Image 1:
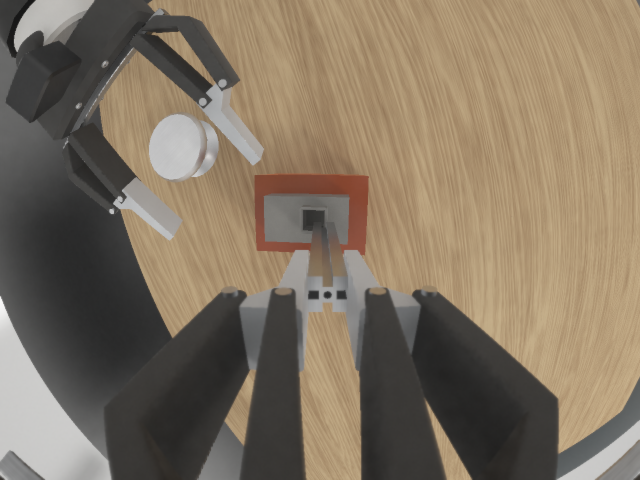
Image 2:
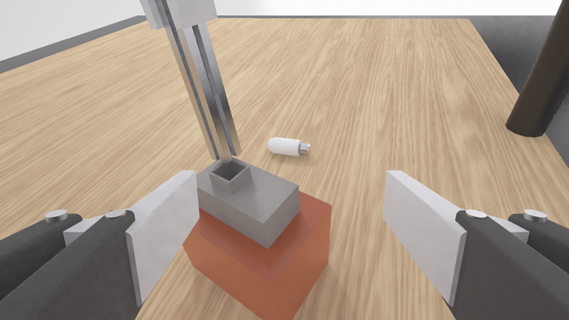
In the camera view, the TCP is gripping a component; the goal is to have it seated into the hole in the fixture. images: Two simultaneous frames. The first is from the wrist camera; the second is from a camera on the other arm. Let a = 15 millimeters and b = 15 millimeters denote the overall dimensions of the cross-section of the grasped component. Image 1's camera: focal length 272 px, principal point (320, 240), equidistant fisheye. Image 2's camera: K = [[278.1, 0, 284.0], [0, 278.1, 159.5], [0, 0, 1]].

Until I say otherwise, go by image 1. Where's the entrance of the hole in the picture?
(313, 220)

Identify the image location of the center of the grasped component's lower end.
(323, 231)

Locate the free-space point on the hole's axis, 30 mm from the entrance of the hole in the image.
(307, 229)

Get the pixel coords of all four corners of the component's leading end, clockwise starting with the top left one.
(313, 221), (334, 221), (333, 241), (313, 241)

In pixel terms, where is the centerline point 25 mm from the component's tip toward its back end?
(324, 240)

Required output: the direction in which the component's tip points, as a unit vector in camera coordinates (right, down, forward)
[0.00, -0.26, 0.97]

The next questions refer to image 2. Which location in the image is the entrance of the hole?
(229, 168)

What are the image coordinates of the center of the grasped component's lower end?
(226, 155)

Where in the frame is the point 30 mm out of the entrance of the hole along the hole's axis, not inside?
(219, 130)

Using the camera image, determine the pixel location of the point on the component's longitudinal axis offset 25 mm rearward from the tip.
(216, 123)

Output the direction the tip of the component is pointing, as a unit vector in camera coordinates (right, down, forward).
[0.14, 0.81, 0.57]

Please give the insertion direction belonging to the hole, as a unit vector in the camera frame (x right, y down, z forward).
[0.07, 0.78, 0.62]

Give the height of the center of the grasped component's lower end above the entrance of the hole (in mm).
2.9

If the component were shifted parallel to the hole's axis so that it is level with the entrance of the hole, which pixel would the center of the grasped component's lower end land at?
(227, 158)

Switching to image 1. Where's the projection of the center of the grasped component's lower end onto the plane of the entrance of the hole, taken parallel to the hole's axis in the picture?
(324, 230)

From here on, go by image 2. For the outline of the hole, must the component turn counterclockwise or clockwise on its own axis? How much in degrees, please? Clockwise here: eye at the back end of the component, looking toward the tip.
1 degree clockwise

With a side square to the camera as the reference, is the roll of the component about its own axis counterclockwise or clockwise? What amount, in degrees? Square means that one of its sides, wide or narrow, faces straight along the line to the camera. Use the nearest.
36 degrees counterclockwise

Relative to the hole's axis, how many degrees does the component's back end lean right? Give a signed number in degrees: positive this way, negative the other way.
-3

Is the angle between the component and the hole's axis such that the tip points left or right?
right

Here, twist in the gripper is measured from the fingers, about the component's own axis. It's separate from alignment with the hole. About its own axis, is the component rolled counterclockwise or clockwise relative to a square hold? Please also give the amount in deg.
0 degrees

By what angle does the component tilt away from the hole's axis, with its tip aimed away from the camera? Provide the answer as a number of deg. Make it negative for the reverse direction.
-4

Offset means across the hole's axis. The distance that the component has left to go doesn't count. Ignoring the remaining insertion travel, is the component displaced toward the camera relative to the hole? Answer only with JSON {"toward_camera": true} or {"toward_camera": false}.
{"toward_camera": false}

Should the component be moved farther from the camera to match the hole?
No
